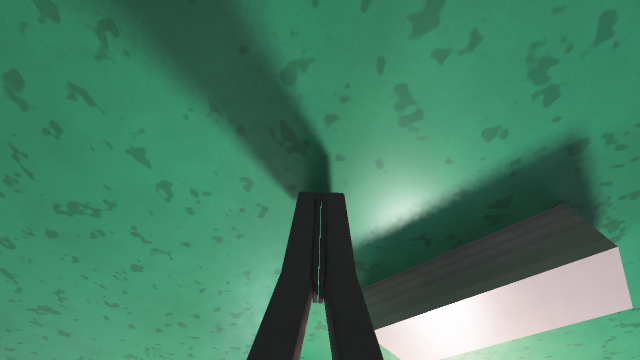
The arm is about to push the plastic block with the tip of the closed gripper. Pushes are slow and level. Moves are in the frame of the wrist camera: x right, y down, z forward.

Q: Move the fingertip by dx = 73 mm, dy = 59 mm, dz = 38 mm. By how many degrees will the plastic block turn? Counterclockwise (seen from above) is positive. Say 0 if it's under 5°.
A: 54

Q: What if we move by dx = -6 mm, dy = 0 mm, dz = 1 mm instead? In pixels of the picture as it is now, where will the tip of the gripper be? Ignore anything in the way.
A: [305, 208]

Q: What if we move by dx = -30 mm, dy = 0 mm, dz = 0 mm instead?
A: [236, 208]
